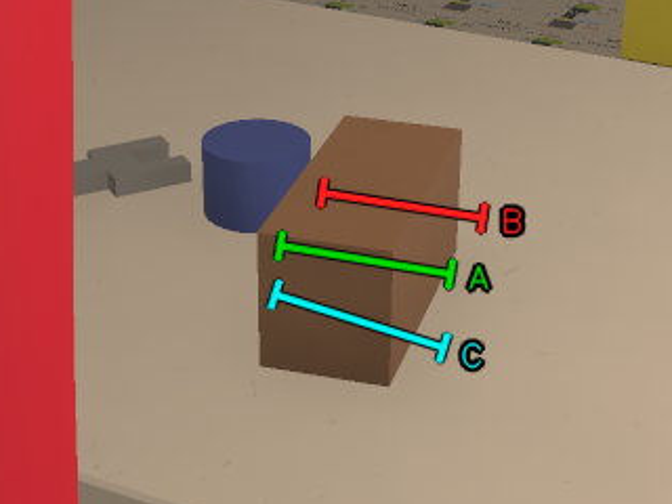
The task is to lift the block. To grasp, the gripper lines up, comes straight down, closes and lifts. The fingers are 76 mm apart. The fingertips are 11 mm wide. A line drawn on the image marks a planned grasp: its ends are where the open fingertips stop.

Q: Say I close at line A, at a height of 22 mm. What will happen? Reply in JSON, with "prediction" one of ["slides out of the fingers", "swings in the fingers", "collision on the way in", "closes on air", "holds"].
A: {"prediction": "holds"}
